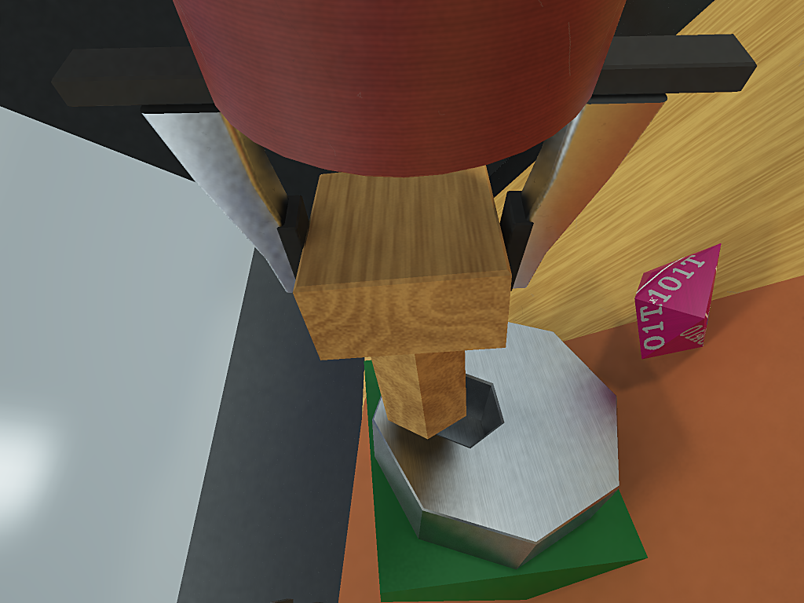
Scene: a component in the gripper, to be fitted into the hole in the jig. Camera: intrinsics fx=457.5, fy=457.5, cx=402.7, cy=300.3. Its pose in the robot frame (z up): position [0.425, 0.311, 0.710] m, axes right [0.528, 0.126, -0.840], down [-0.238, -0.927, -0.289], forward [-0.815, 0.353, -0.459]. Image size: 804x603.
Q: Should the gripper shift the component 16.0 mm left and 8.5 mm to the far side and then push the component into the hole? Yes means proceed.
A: No. That move goes the wrong way. Tilt the component's back end 7.2° right, pivoting on its tip. Roll it 6.5° counterclockwise, as seen from its back end. Shift the component 16.0 mm right and 8.5 mm to the far side. Then guide it straight in.
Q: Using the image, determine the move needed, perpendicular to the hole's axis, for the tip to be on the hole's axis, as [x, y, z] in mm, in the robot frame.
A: [7.0, 6.9, -15.2]
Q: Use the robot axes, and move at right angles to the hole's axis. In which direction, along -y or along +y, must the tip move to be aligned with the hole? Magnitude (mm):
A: 6.9 mm +y
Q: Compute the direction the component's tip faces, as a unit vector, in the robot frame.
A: [-0.69, -0.36, -0.62]
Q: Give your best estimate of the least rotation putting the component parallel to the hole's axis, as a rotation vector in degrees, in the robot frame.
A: [-2, 7, -1]
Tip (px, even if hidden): [426, 399]
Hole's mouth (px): [460, 406]
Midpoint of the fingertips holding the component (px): [406, 278]
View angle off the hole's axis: 30.6°
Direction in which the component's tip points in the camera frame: [0.11, 0.68, 0.72]
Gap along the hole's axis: 14.5 mm
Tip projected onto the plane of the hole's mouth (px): [424, 415]
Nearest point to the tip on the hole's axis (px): [464, 389]
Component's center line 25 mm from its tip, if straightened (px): [429, 367]
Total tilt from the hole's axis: 7.3°
